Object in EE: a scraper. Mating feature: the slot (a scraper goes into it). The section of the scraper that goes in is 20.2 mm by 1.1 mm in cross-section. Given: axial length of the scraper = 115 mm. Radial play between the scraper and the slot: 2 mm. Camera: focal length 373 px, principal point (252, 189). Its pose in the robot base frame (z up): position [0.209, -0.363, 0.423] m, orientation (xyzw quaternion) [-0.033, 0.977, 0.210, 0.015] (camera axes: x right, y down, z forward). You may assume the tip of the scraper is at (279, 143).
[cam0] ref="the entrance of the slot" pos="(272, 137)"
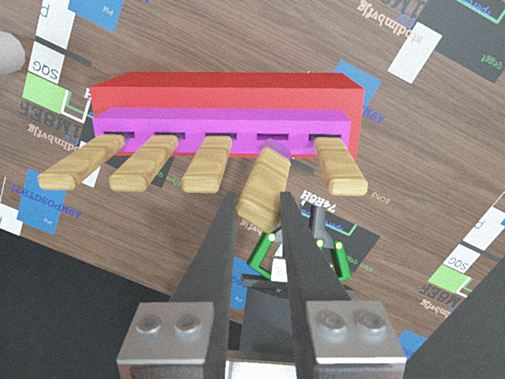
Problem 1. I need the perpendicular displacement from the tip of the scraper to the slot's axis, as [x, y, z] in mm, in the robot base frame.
[5.1, 0.5, 0.0]
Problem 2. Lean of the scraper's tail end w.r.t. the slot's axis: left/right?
left
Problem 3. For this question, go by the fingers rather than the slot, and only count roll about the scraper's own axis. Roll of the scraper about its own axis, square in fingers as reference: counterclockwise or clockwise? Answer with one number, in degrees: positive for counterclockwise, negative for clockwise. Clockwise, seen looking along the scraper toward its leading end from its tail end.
-31
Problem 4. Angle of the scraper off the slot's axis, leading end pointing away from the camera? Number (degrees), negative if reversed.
+1
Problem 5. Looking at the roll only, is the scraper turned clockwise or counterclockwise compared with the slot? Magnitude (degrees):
clockwise, 29 degrees
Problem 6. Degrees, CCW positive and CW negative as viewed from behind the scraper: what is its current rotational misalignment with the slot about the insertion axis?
-29°
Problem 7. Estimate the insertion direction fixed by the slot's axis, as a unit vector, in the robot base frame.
[0.00, 0.00, -1.00]
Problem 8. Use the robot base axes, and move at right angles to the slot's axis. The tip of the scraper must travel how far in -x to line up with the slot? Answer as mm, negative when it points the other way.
-5
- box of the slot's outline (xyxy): [256, 133, 288, 140]
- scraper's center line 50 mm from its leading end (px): (271, 167)
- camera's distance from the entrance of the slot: 28.9 cm
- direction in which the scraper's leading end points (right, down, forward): [0.16, -0.40, 0.90]
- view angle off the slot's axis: 16 degrees
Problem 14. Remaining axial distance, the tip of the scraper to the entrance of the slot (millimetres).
Unclear at this size: about 8 to 38 mm. A closer look would help.
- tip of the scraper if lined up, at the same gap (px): (272, 143)
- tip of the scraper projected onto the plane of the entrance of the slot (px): (279, 137)
